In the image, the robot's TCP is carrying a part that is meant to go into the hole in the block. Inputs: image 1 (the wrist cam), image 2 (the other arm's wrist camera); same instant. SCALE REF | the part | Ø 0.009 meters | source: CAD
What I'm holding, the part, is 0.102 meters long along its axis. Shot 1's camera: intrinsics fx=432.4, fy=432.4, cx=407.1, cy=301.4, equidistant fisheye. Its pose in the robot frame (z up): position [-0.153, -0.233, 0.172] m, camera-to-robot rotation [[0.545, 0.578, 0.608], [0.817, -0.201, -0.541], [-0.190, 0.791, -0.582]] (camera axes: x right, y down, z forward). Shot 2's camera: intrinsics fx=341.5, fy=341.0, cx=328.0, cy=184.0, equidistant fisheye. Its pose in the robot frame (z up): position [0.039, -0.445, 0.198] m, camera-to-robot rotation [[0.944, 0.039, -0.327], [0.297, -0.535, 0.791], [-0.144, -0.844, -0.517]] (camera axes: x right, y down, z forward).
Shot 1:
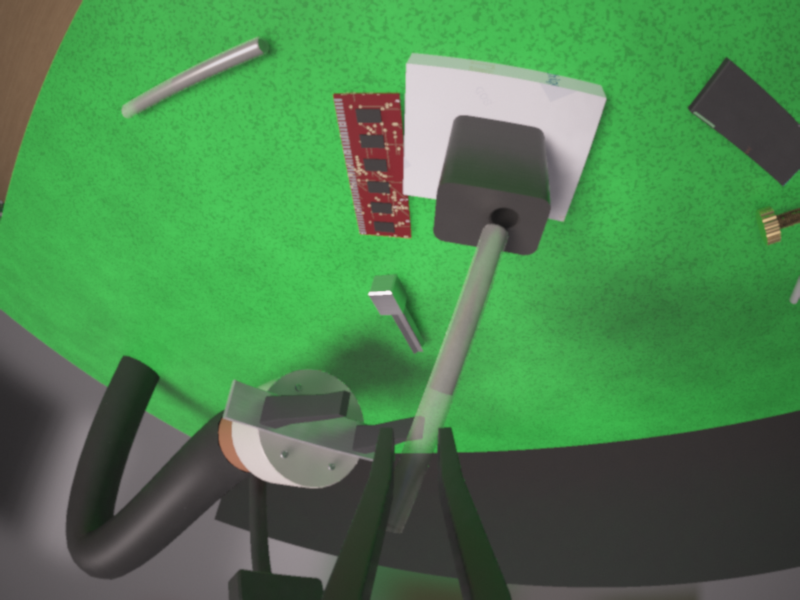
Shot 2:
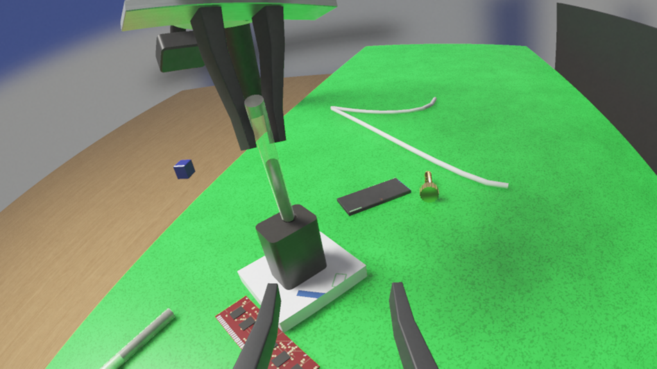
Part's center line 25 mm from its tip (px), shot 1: (474, 296)

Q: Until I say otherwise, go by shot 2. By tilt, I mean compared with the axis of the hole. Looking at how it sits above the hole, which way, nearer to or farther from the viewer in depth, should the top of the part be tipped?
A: Away from the viewer

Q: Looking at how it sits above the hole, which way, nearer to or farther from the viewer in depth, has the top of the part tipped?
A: Toward the viewer
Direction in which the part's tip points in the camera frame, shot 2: [0.06, 0.59, 0.80]
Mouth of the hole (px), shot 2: (290, 217)
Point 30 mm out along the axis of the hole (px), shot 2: (280, 181)
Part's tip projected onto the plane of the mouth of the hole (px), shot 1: (496, 223)
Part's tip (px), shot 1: (496, 230)
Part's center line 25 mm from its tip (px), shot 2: (281, 196)
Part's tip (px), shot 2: (288, 216)
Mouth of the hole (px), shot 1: (504, 219)

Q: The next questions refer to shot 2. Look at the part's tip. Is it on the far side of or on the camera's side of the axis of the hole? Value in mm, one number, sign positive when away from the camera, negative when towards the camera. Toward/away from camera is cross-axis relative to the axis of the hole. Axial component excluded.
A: -3

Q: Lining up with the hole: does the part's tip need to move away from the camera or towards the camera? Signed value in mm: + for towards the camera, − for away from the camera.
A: -3
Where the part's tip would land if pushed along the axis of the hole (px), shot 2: (289, 220)
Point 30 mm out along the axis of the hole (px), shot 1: (500, 286)

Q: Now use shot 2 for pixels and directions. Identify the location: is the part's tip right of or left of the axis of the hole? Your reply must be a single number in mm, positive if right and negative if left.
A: -1
